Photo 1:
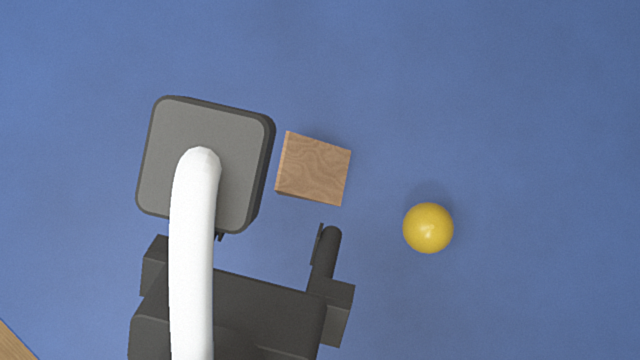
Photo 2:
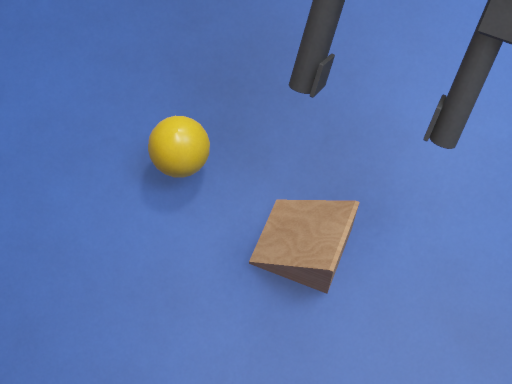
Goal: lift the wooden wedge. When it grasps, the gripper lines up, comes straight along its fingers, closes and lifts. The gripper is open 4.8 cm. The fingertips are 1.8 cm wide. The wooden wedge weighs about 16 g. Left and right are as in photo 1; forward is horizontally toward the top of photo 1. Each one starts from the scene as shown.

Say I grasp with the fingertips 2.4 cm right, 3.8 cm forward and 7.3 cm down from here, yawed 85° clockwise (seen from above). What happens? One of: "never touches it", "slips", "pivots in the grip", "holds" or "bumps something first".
bumps something first

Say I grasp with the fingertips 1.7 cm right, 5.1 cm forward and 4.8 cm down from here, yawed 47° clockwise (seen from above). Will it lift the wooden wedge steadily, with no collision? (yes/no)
no

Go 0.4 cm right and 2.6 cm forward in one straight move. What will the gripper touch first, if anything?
Nothing

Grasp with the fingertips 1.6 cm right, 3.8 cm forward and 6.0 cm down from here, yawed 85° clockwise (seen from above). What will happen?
It's held firmly, and lifts cleanly.

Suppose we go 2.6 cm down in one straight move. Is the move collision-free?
Yes.

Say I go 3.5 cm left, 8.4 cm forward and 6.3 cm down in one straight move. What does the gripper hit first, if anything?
The wooden wedge
